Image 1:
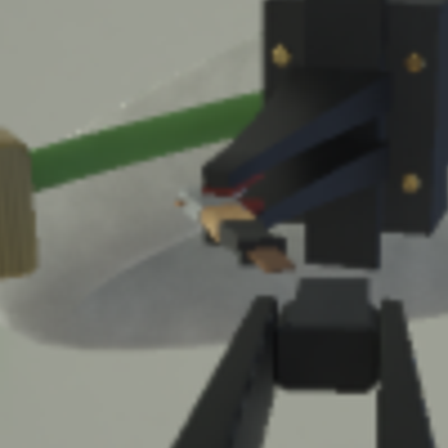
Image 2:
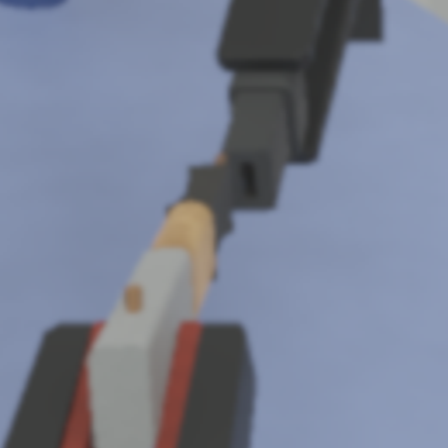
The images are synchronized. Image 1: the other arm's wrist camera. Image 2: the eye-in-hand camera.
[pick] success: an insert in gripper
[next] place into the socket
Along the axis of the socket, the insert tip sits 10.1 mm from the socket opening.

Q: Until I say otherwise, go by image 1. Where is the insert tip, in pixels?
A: (282, 270)
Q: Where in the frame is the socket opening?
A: (334, 297)
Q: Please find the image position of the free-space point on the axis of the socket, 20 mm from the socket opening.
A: (340, 256)
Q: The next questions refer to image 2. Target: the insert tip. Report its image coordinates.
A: (223, 169)
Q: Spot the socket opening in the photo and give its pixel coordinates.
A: (248, 181)
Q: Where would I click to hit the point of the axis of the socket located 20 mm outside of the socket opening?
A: (223, 276)
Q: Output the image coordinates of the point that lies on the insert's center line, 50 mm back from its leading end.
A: (161, 310)
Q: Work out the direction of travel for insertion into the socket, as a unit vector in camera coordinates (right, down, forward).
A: [-0.01, -0.51, 0.86]
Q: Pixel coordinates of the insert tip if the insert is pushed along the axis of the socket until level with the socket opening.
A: (236, 125)
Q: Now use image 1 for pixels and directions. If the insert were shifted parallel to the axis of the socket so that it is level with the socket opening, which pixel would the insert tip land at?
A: (275, 291)
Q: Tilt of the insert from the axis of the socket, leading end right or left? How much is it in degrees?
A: Right, 18 degrees
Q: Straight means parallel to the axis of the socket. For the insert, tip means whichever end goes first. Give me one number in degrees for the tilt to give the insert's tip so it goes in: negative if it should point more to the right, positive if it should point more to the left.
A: +18°
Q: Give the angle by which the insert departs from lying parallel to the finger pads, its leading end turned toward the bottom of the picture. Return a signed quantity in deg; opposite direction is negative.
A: -5
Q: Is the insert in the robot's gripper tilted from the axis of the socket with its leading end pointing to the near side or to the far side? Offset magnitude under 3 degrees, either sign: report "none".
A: Near side
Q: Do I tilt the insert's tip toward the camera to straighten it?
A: No.
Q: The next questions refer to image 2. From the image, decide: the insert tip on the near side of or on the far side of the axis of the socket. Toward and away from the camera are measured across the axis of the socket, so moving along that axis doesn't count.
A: Near side
